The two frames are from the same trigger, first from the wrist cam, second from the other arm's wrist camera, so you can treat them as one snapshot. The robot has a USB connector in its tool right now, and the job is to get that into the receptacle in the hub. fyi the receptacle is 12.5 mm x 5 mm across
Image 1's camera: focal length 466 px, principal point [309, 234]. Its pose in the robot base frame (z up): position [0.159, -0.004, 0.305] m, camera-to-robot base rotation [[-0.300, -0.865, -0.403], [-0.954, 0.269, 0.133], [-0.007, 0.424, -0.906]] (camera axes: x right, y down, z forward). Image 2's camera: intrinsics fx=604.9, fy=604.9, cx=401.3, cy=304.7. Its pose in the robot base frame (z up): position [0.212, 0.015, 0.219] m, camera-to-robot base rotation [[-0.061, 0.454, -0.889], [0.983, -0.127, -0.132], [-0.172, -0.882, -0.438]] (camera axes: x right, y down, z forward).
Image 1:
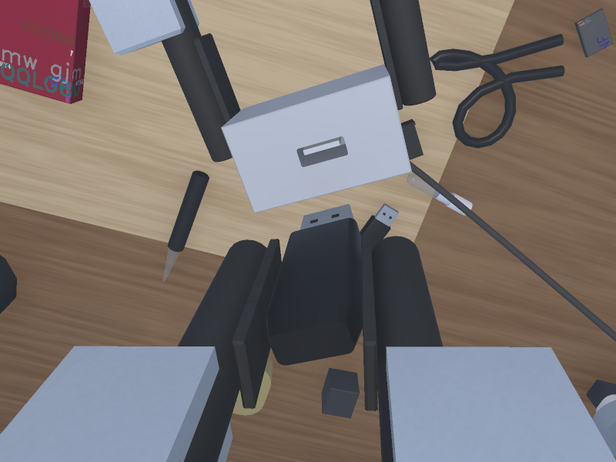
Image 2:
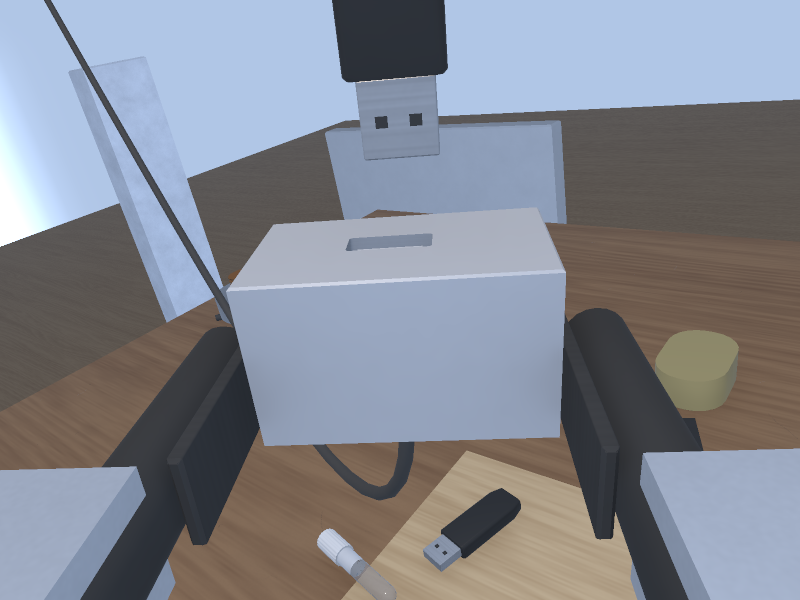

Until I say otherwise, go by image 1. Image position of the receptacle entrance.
[322, 152]

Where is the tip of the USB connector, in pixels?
[328, 217]

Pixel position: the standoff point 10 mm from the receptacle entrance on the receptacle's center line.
[319, 163]

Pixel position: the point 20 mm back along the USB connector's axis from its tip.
[323, 255]

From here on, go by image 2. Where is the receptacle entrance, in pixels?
[389, 242]

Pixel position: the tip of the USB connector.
[402, 154]

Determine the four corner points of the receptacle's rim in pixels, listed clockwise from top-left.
[349, 238], [432, 233], [431, 245], [344, 251]

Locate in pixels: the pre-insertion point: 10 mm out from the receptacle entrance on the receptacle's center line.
[382, 175]

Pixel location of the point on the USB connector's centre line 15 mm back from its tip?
[393, 54]

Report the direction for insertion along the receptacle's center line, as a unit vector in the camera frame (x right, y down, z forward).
[0.09, 0.88, 0.46]

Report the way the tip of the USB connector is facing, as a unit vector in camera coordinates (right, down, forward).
[0.09, 0.88, 0.46]

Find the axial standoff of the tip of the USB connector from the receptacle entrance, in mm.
9.2

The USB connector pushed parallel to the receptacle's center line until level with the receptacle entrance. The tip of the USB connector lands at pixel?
[407, 209]

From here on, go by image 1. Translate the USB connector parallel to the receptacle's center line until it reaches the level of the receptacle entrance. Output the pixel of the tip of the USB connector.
[330, 203]

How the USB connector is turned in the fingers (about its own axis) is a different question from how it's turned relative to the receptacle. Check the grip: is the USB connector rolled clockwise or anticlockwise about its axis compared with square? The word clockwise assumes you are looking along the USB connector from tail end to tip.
anticlockwise

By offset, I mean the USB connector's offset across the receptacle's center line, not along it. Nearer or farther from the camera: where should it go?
nearer

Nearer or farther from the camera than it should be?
farther

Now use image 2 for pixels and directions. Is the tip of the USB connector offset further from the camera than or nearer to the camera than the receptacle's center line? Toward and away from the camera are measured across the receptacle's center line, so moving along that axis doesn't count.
further

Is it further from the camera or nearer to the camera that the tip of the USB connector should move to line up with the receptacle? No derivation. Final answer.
nearer
